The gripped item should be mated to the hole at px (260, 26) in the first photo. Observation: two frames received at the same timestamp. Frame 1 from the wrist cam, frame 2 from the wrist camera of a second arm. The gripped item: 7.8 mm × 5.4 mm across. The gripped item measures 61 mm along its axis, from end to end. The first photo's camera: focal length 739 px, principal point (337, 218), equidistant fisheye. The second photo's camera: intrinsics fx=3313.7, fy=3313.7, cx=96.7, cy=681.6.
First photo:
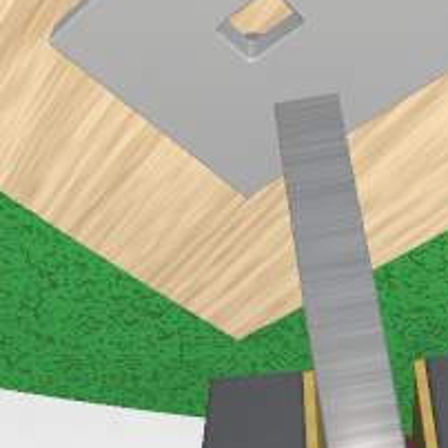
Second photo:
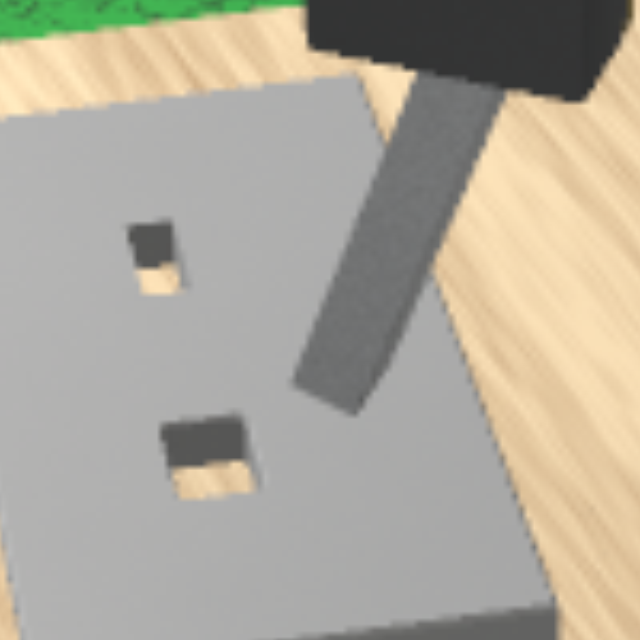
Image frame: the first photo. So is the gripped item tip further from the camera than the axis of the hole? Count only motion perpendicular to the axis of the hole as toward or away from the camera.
yes

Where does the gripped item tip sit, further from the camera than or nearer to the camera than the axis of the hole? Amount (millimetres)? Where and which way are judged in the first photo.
further, 8 mm

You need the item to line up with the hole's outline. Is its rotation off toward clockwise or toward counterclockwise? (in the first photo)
It's off toward clockwise.

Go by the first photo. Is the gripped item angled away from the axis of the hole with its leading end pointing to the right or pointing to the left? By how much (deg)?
left, 6.2 deg

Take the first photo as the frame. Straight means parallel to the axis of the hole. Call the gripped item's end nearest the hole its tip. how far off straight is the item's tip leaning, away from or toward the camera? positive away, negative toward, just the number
-16.9°

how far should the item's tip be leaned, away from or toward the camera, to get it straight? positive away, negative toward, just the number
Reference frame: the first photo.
+16.9°

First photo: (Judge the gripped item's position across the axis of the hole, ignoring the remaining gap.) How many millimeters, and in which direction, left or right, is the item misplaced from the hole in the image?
6 mm, right
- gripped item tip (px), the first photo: (307, 110)
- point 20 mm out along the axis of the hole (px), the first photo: (257, 132)
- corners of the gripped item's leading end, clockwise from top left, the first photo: (273, 103), (337, 92), (339, 117), (278, 127)
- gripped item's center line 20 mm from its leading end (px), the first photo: (333, 261)
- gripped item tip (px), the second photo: (340, 373)
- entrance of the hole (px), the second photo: (212, 455)
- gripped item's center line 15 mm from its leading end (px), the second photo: (405, 219)
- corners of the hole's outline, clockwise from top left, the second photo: (160, 425), (244, 414), (265, 487), (179, 498)
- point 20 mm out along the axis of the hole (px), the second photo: (204, 238)
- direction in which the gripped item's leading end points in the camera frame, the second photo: [-0.25, 0.66, 0.70]
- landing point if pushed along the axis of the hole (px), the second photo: (340, 445)
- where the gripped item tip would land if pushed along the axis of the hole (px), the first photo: (305, 77)
